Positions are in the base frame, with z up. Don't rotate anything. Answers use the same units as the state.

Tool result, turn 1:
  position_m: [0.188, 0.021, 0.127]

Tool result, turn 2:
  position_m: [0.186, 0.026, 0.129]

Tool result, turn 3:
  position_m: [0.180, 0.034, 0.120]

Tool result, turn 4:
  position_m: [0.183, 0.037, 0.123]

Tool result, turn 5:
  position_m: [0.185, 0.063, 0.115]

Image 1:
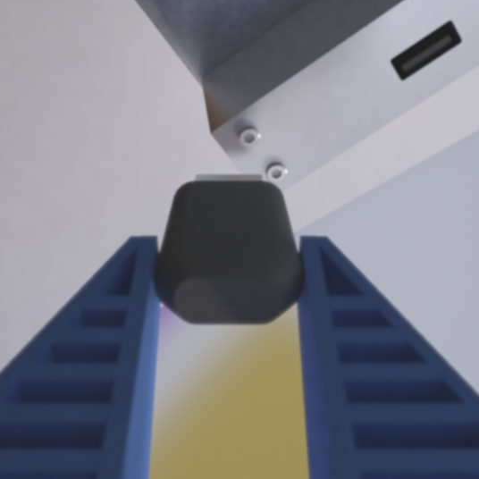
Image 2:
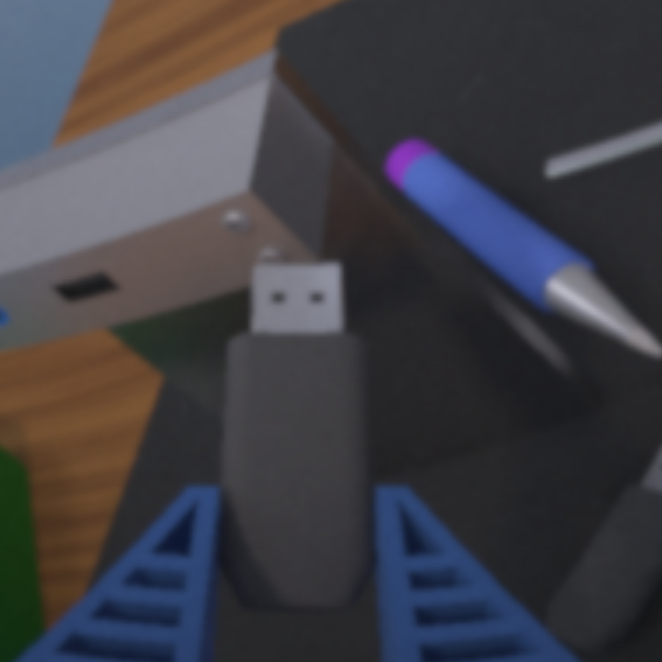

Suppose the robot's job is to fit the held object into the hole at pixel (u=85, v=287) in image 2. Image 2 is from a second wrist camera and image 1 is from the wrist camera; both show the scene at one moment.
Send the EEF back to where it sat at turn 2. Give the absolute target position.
[0.186, 0.026, 0.129]
